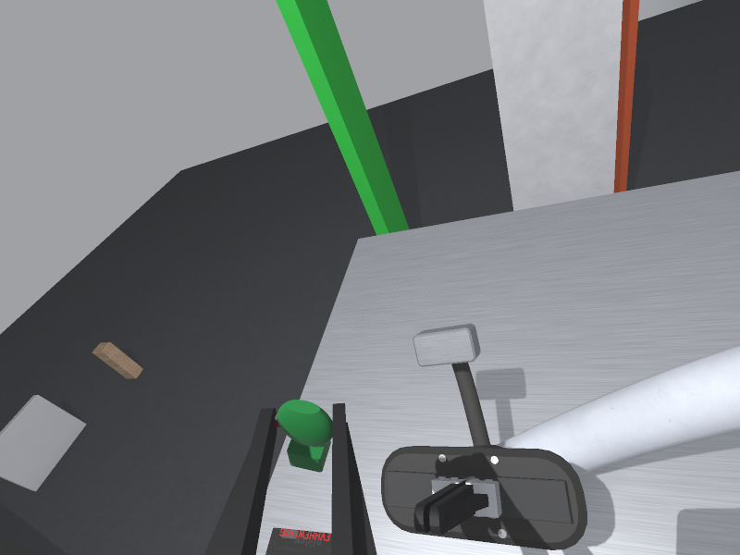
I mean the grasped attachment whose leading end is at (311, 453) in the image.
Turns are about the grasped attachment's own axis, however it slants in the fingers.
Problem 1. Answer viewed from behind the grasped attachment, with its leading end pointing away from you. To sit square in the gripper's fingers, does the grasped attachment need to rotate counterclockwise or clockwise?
Counterclockwise
